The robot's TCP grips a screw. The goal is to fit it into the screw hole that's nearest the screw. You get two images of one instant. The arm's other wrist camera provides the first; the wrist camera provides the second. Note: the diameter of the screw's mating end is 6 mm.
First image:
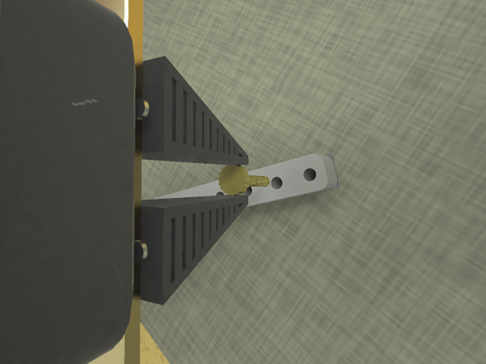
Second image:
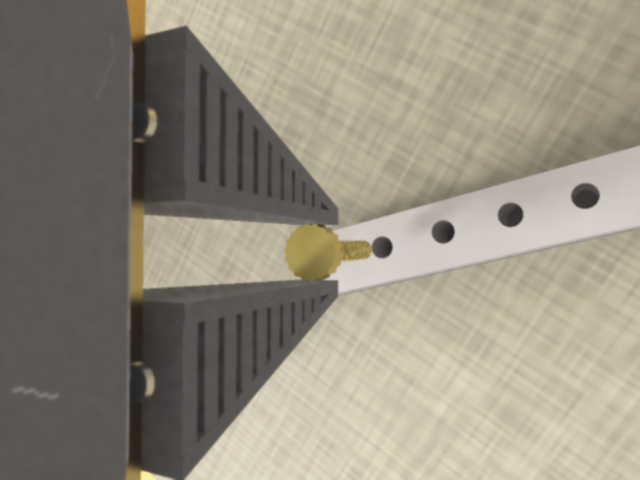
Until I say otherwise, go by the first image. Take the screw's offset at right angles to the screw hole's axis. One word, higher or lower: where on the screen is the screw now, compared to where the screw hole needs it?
higher

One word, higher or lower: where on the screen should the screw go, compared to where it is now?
lower
